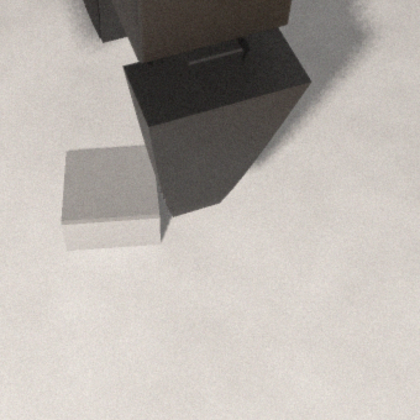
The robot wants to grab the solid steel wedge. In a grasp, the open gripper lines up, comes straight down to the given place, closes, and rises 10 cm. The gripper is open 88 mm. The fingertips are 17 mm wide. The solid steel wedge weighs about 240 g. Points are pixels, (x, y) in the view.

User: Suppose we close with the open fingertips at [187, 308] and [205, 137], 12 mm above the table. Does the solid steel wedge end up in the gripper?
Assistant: No
